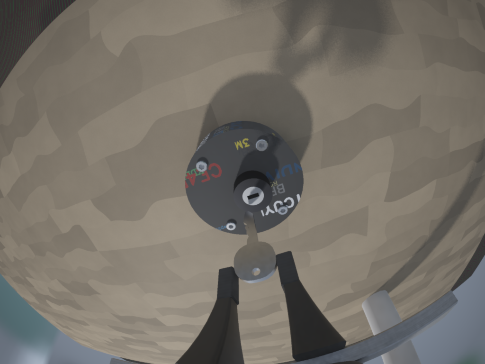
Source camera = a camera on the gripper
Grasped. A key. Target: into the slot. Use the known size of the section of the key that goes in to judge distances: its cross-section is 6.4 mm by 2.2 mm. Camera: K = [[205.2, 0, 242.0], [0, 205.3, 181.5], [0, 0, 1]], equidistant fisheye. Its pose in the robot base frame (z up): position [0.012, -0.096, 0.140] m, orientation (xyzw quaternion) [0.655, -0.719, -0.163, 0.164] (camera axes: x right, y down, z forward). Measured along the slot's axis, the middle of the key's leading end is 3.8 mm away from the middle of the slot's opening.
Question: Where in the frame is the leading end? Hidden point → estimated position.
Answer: (247,212)
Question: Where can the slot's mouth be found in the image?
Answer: (253,196)
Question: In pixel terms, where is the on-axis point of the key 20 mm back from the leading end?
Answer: (251,240)
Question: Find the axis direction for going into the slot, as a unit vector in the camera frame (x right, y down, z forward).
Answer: [-0.02, -0.45, 0.89]
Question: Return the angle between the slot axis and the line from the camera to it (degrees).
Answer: 31
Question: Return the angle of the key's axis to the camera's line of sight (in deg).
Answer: 46
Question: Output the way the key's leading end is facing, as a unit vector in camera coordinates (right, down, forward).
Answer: [-0.09, -0.61, 0.79]
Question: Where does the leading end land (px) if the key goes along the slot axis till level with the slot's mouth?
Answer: (247,209)
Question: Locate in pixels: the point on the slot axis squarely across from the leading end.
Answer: (253,199)
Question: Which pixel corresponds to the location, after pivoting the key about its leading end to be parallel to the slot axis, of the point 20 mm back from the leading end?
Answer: (249,235)
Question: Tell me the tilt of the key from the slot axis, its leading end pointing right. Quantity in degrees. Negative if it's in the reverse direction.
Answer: -3
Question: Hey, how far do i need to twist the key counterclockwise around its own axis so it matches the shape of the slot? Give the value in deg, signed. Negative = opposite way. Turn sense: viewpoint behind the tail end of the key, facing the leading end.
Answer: 0
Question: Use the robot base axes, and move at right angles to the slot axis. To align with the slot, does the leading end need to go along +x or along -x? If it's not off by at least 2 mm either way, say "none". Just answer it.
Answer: +x
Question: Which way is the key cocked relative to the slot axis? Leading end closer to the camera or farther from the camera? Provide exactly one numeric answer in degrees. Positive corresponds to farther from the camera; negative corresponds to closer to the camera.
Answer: -11
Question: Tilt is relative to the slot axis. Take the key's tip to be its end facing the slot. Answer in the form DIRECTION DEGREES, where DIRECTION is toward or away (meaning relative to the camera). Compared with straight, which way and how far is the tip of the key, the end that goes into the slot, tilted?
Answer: toward 11
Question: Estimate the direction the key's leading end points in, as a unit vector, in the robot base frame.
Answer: [0.19, 0.06, -0.98]
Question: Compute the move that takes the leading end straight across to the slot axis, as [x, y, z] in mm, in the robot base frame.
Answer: [8.6, -4.1, 0.0]
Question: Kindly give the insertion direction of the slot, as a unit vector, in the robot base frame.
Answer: [0.00, 0.00, -1.00]
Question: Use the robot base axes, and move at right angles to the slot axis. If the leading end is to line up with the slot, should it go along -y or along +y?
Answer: -y
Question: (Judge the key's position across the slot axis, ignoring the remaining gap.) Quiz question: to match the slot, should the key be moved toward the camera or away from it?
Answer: Toward it
